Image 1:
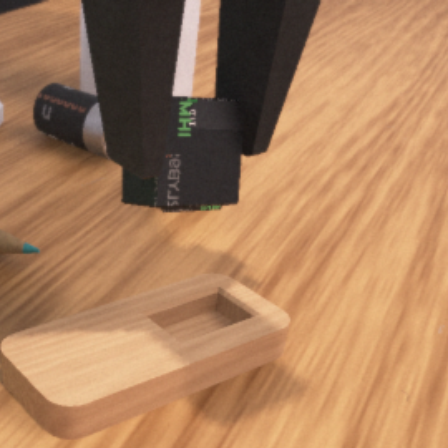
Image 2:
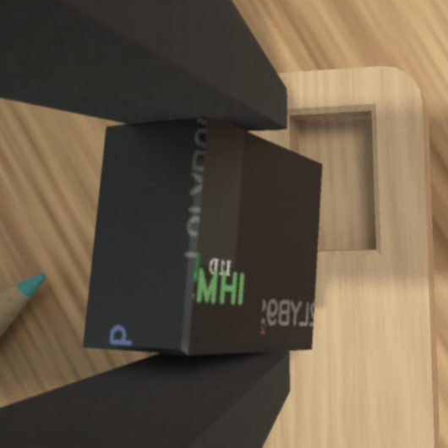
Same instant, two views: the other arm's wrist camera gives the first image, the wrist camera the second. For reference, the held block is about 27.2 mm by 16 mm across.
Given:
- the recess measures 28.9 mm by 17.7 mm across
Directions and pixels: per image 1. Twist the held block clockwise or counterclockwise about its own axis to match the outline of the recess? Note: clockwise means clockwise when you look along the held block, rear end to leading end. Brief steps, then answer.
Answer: Across its leading end, its midline runs from (140, 205) to (217, 203)
Matched to the recess, that would run from (141, 205) to (216, 202)
So it's rolled about 2° clockwise
Final answer: counterclockwise

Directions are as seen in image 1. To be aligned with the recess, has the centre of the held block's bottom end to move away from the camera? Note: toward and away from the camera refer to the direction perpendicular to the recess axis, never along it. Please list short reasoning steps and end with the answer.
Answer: Image 1: leading end at (180, 204), recess at (201, 313)
Image 2: leading end at (274, 255), recess at (330, 181)
Let g be the gap along the axis, d the offset away from image 1's camera, and s the offset to the right in image 1
s ≈ -9.4 mm
In image 1 it looks 28.2 mm out along the axis: 0.86 g + 0.51 d + 0.01 s = 28.2
In image 2 it looks 6.3 mm out along the axis: 0.25 g + 0.85 d - 0.47 s = 6.3
Solving: g = 38.3 mm, d = -9.0 mm
Final answer: yes

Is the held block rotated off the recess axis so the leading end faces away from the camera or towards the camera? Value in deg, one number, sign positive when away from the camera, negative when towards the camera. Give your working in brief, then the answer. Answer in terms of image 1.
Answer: If it were straight, the held block would be seen about 67° from end-on
It's seen about 86° from end-on
Its rear end leans 86 - 67 = 19° away from the camera, so its leading end points towards the camera
Final answer: -19

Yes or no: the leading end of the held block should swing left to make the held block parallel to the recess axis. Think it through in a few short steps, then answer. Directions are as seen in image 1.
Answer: Leading end at (180, 204)
20 mm back along its center line: (183, 125)
If it were straight, that would be at (187, 129)
The difference has a component of 4.5 px left
At about 3.91 px/mm, that's 4.5 / 3.91 = 1.2 mm
Its rear end leans asin(1.2 / 20) = 3° that way, so its leading end points right
Final answer: yes

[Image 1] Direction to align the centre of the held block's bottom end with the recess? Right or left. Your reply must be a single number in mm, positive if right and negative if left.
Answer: 9.4

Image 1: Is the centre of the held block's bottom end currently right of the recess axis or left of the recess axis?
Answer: left
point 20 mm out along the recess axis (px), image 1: (208, 254)
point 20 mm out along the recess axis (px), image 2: (302, 176)
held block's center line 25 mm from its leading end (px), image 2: (150, 233)
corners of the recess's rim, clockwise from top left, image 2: (287, 114), (370, 109), (375, 250), (292, 252)
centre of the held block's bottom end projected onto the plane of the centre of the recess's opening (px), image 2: (335, 244)
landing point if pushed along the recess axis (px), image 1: (168, 325)
